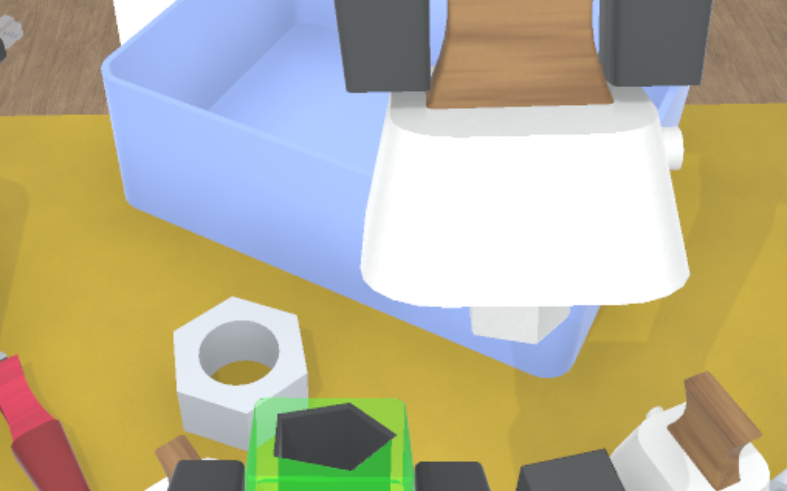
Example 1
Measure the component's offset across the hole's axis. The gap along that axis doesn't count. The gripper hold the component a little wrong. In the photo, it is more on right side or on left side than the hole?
Right side
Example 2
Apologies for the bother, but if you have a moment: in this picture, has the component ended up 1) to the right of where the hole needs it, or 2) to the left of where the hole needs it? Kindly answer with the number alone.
1
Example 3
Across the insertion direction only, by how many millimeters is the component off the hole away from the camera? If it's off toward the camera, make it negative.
+5 mm
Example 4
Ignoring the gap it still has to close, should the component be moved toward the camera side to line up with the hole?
Yes
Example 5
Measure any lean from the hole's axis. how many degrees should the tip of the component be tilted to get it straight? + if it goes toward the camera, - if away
+6°
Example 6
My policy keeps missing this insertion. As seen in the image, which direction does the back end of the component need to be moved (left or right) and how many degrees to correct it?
Right, 3 degrees
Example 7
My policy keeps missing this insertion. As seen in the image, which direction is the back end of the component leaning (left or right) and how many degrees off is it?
Left, 3 degrees
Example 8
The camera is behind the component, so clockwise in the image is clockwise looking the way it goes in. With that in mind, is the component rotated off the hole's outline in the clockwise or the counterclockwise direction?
It's rotated off in the clockwise direction.
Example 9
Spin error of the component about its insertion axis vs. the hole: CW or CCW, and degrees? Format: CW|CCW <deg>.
CW 4
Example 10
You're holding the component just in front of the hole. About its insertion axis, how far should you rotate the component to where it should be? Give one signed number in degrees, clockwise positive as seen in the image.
-4°
